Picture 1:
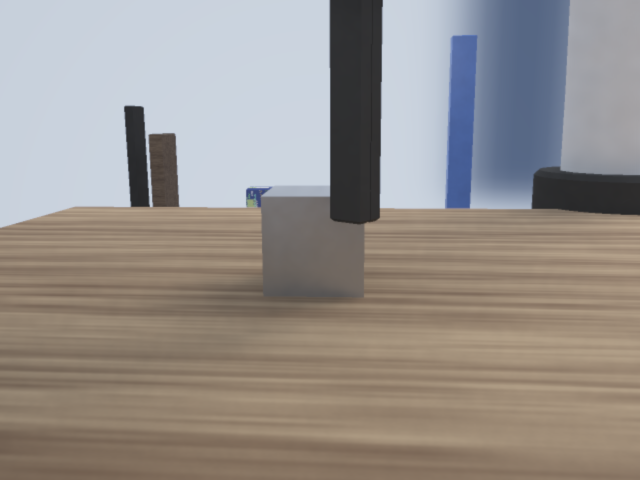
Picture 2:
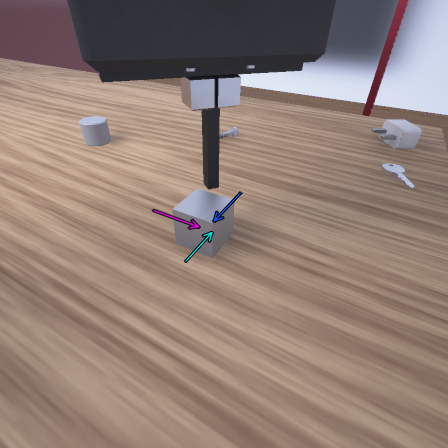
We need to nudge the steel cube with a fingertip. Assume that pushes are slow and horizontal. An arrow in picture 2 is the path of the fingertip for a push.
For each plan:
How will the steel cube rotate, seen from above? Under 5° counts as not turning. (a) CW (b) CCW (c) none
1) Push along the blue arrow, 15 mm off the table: a
